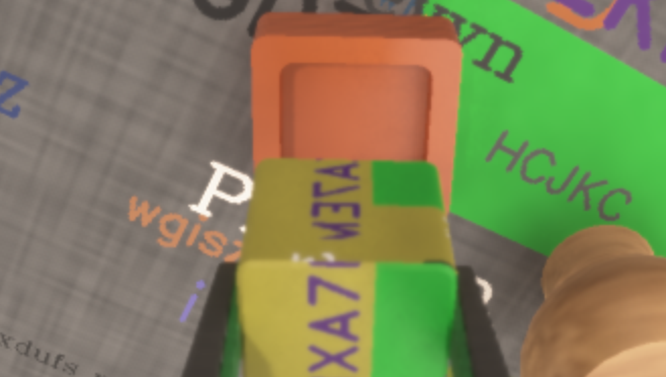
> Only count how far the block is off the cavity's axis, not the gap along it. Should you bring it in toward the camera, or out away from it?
Out away from it

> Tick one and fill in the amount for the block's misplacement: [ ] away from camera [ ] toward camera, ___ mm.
Toward camera, 2.2 mm

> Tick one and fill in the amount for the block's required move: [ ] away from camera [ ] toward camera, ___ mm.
Away from camera, 2.2 mm

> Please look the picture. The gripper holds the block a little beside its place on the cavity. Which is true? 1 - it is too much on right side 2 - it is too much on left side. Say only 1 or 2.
2

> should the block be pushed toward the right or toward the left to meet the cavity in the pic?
toward the right

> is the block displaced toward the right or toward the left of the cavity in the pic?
toward the left
